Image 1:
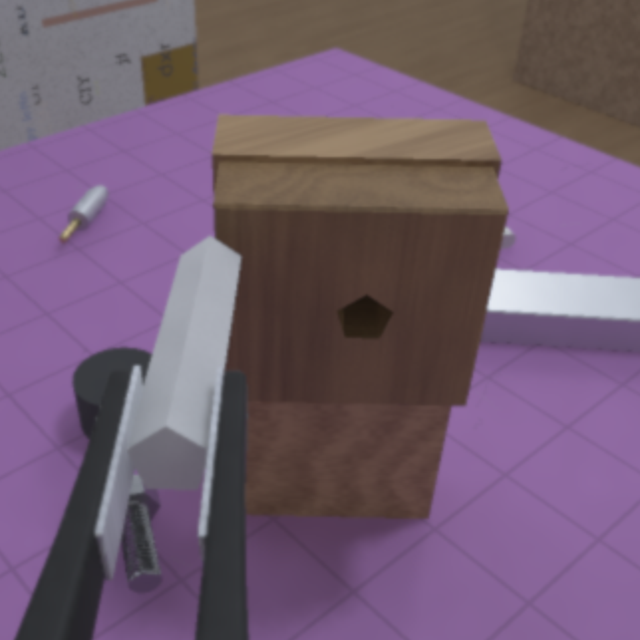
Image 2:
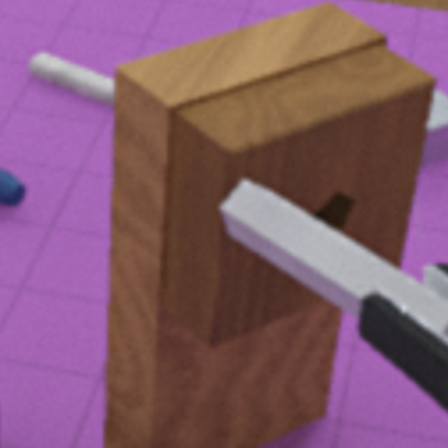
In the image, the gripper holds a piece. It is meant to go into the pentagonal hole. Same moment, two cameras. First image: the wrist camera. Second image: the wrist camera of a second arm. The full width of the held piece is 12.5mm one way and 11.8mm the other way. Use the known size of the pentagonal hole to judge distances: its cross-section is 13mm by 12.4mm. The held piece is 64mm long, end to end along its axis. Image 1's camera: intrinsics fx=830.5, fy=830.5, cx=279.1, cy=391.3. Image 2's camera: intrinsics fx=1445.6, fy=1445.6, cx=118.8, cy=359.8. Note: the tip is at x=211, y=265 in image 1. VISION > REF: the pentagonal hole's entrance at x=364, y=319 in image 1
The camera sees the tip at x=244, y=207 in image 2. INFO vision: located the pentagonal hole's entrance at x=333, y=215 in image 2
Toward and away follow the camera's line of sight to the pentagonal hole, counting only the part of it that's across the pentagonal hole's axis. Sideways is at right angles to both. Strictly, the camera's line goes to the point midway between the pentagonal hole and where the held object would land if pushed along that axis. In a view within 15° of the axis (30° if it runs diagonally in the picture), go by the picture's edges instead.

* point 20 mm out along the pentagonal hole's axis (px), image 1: x=370, y=375
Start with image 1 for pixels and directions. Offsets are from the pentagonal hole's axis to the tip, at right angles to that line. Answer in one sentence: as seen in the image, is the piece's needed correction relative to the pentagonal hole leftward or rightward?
Its needed correction is rightward.
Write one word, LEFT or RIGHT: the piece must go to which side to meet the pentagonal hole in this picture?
RIGHT
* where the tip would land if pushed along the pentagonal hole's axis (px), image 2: x=225, y=192
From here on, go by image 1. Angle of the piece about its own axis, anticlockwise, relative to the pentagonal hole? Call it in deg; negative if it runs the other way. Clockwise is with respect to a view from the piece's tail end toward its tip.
1
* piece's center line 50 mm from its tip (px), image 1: x=181, y=405
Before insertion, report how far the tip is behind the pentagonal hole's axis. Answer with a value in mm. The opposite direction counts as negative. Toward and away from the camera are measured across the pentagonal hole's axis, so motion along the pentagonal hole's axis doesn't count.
-18.4
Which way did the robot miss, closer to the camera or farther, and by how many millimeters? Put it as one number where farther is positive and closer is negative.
-18.4 mm
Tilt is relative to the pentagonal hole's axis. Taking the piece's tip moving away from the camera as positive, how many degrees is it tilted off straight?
6°
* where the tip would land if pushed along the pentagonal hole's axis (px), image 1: x=213, y=248
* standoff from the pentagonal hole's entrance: 6.5 mm
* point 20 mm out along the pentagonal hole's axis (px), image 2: x=391, y=257
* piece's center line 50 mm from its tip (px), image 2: x=404, y=308
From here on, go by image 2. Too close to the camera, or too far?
Too close.
